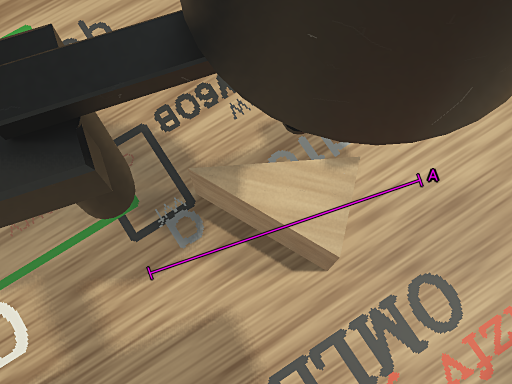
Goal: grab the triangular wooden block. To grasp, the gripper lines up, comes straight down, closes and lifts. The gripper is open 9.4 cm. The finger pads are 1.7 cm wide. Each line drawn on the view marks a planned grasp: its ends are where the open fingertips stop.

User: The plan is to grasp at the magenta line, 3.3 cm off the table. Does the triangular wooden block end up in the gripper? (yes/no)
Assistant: no

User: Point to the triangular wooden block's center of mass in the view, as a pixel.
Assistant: (292, 205)
